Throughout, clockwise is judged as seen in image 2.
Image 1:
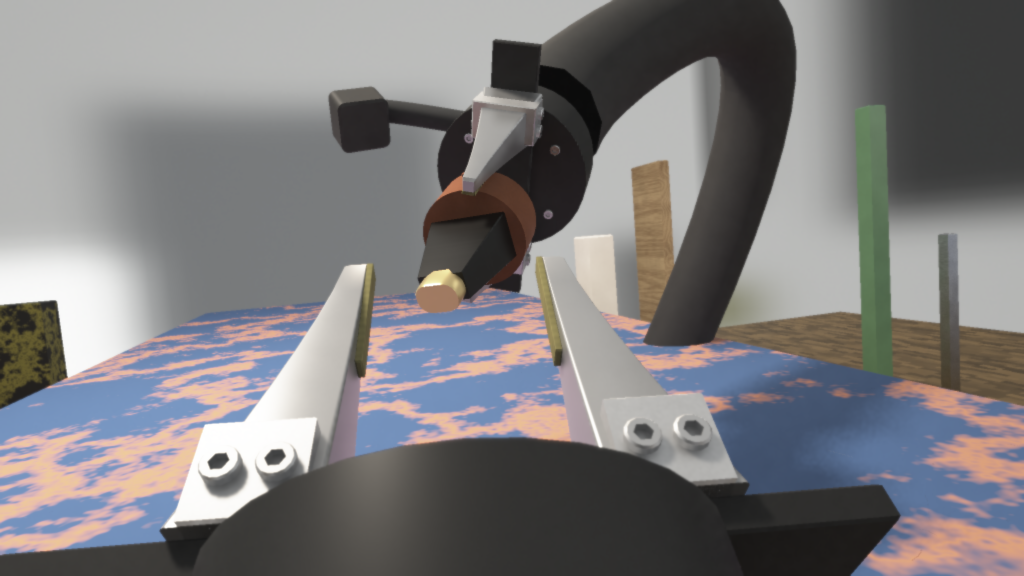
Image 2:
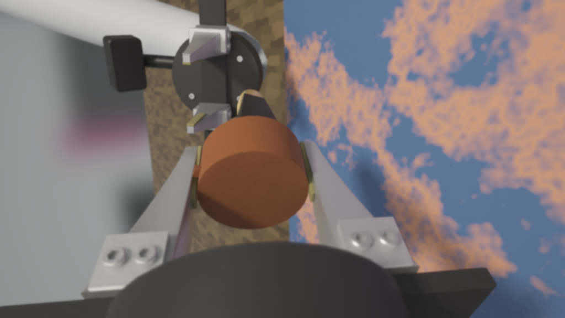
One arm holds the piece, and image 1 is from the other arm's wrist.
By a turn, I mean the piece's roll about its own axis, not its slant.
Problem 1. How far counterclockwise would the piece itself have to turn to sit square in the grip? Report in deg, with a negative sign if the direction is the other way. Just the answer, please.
19

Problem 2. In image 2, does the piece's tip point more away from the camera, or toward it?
away
